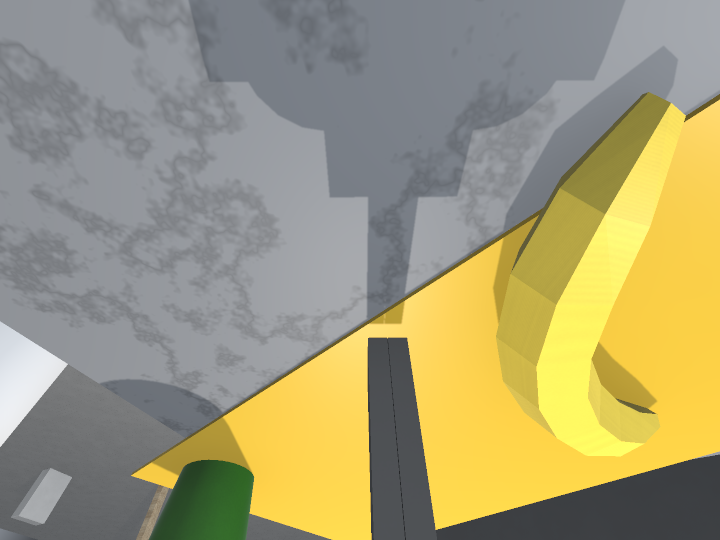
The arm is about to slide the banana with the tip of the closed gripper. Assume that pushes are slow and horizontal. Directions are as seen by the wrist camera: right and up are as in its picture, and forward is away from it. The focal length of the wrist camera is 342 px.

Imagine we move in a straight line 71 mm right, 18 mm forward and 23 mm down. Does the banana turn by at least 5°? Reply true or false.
true

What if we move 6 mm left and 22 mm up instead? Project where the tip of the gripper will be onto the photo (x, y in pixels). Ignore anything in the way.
[371, 298]
